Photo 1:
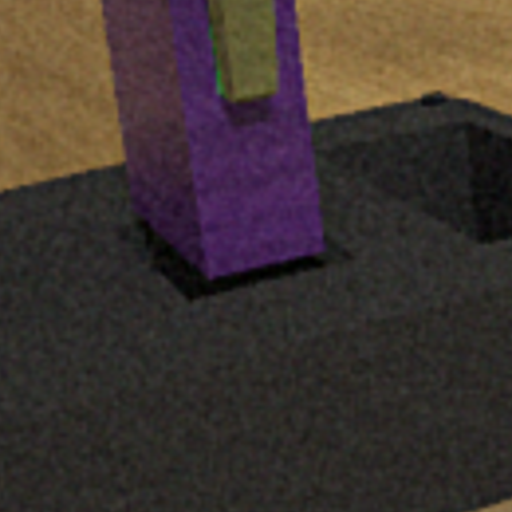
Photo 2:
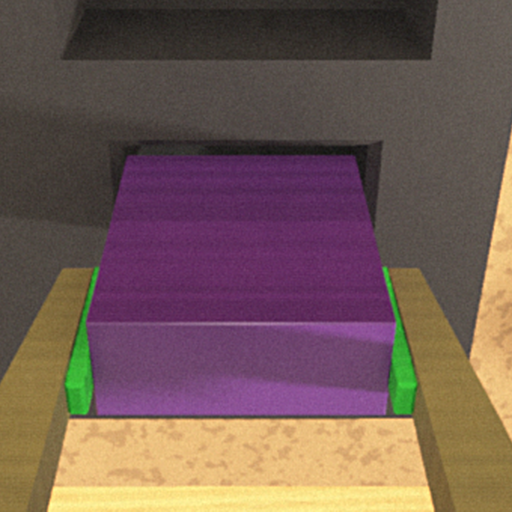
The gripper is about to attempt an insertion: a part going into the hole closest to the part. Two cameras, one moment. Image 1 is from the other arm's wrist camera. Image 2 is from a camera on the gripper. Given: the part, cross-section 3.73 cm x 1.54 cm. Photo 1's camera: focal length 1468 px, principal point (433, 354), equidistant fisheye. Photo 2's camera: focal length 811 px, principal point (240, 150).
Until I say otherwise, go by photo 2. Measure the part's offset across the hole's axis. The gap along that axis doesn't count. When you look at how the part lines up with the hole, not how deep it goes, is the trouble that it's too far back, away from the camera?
No
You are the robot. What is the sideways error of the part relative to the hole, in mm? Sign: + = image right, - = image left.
-0.8 mm
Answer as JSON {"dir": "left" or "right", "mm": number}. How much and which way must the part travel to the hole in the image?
{"dir": "right", "mm": 0.8}
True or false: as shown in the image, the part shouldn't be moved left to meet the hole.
True
